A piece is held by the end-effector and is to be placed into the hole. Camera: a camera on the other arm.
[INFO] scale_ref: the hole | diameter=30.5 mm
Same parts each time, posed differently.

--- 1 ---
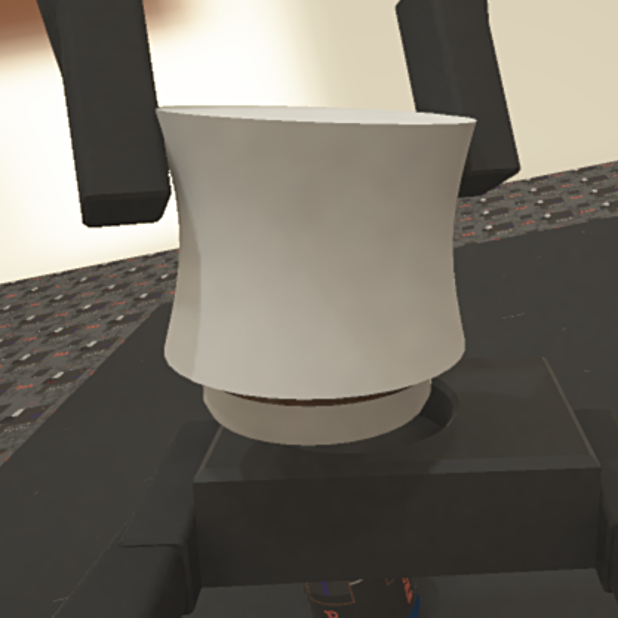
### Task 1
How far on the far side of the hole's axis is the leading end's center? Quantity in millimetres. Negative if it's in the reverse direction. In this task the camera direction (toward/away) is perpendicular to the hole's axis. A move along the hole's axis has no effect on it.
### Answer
-18
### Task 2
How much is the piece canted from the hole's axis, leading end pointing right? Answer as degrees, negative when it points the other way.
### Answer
-2
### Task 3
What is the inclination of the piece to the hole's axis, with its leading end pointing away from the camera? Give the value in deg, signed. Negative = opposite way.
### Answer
-1
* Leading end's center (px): (320, 396)

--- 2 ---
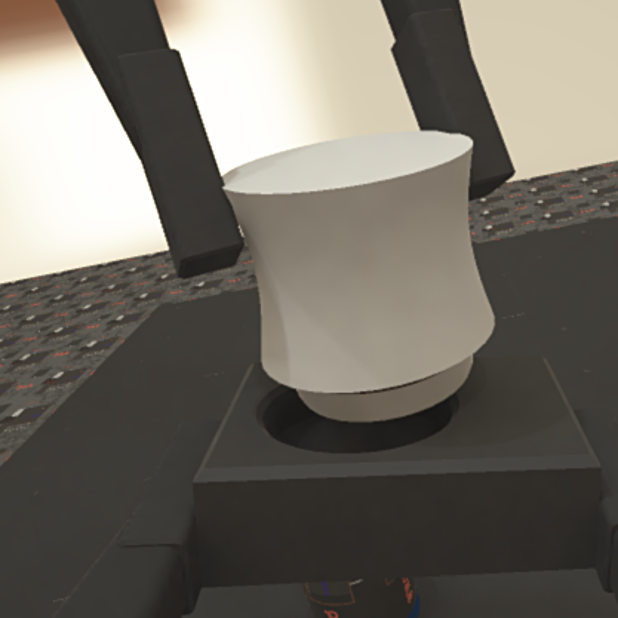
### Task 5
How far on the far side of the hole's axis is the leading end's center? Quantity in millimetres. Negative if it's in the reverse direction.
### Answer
5
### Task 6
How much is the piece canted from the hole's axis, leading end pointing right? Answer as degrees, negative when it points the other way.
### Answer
8
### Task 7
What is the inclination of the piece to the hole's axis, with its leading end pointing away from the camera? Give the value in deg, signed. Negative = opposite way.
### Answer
4
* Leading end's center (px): (387, 375)

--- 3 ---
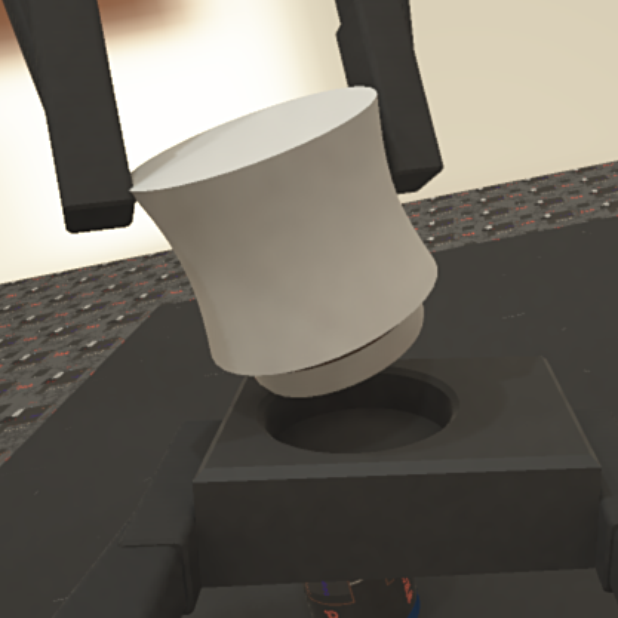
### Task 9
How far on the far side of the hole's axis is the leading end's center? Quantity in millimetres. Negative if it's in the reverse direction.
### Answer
6
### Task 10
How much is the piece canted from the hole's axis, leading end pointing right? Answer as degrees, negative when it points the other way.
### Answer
19
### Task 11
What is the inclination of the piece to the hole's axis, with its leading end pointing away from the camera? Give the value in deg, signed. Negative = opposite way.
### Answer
8
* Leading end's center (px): (342, 343)

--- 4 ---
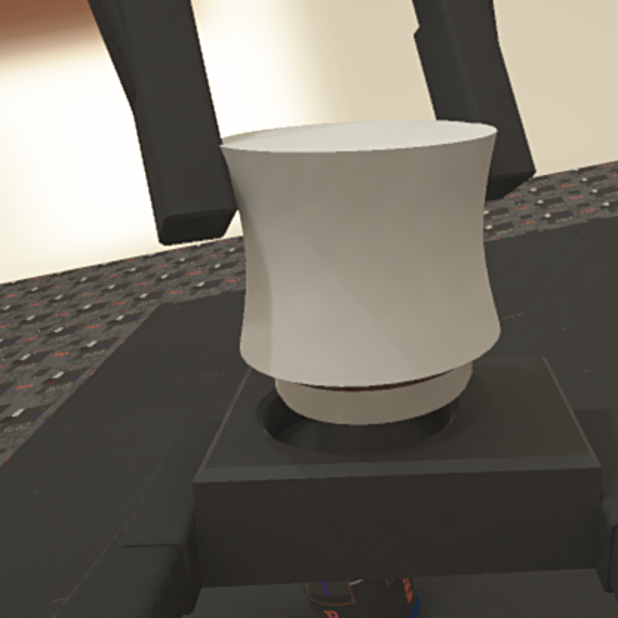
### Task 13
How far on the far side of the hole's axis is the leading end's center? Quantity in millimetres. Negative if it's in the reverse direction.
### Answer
-6
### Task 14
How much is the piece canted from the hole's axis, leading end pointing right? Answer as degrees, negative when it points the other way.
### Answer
2
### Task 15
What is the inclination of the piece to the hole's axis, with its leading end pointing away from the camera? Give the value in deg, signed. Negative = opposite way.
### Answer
1
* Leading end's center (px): (375, 380)

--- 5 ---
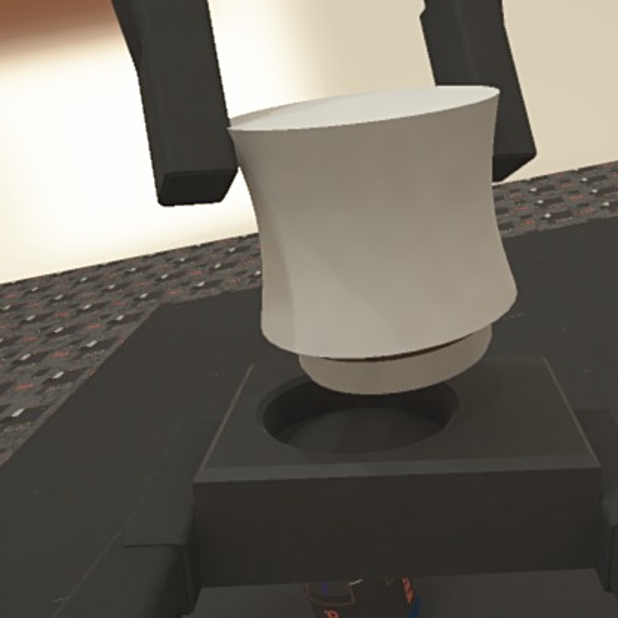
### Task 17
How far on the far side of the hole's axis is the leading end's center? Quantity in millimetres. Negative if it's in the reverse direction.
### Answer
-4
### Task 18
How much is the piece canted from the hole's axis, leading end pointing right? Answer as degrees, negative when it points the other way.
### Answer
7
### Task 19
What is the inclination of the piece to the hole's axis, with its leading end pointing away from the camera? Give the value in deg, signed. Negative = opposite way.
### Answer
3
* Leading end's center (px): (397, 349)
